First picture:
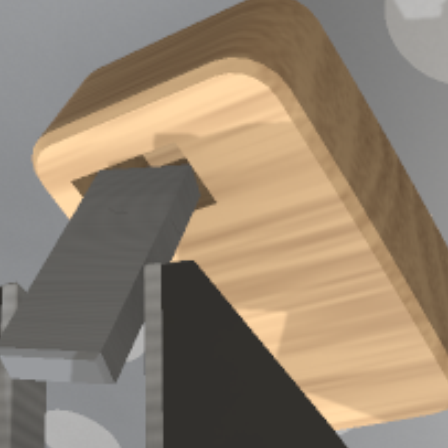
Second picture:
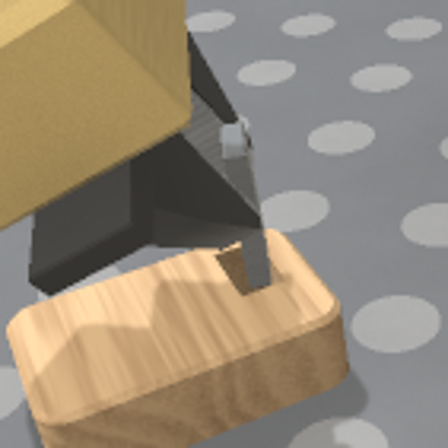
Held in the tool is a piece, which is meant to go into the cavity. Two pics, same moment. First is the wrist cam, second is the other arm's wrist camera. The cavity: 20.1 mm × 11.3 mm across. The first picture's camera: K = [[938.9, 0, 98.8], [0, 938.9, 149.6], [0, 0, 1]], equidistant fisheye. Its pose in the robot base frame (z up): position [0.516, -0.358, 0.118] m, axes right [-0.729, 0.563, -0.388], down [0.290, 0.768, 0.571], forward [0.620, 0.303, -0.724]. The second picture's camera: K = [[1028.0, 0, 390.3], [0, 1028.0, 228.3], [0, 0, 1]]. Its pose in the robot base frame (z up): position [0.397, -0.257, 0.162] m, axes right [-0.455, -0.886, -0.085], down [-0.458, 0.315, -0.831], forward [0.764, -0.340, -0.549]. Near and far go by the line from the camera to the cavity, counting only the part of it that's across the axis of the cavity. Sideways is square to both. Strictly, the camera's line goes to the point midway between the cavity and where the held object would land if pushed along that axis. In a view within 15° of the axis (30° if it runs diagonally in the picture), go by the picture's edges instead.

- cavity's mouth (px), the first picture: [141, 192]
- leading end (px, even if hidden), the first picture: [150, 179]
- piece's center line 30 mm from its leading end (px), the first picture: [73, 327]
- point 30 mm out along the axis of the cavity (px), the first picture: [55, 337]
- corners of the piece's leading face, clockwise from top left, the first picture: [106, 170], [188, 165], [196, 188], [115, 192]
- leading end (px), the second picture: [259, 270]
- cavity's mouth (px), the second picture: [249, 267]
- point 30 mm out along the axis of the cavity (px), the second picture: [227, 160]
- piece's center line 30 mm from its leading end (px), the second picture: [238, 165]
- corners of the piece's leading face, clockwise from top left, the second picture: [249, 256], [266, 253], [269, 285], [252, 288]
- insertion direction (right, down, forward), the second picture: [0.08, 0.83, 0.55]
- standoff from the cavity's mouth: 0.4 mm
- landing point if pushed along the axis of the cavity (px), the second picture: [259, 271]
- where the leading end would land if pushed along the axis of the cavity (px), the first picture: [152, 177]

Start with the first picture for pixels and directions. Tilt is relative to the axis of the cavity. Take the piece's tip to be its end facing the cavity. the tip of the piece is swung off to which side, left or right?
left

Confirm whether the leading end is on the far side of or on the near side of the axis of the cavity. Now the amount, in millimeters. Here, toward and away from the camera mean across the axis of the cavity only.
near side, 3.5 mm

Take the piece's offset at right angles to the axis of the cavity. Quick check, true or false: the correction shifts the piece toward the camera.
False

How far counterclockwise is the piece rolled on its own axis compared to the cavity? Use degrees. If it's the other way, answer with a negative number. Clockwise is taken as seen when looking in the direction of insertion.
-18

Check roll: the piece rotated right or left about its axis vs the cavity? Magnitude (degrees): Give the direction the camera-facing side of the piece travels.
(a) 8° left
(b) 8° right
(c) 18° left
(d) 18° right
d

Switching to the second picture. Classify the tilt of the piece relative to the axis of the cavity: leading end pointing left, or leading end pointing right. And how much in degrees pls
0°
